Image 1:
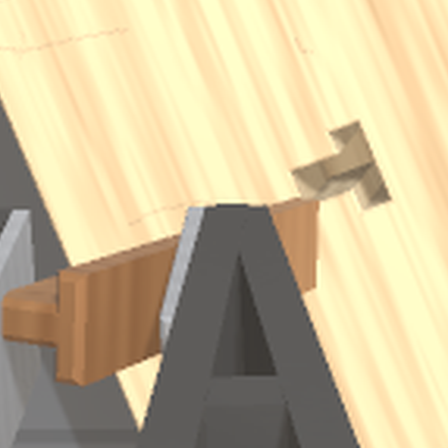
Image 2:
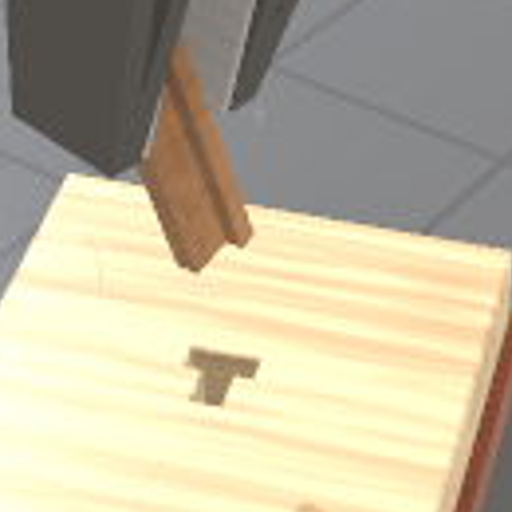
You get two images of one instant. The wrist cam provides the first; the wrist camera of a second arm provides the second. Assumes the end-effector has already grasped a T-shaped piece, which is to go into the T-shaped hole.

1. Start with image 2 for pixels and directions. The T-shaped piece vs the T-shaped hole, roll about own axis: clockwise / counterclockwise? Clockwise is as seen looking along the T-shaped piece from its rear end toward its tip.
Clockwise
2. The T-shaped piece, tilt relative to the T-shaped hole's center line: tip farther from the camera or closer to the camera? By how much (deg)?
Farther, 4°
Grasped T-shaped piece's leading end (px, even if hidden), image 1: (281, 238)
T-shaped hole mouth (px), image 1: (335, 176)
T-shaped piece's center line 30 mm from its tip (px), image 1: (88, 306)
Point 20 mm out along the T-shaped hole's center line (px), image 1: (281, 241)
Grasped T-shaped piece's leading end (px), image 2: (209, 250)
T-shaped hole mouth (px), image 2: (215, 377)
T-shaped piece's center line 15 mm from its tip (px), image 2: (171, 153)
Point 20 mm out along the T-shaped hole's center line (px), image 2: (211, 247)
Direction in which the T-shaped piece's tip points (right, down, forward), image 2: [0.18, 0.64, 0.74]
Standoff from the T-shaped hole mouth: 19.6 mm
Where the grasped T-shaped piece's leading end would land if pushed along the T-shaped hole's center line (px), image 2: (214, 377)
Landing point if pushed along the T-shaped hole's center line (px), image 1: (333, 175)
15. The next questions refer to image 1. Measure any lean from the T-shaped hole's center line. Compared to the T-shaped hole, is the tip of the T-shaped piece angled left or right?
Right.
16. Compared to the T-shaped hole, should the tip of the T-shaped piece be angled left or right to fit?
Left.
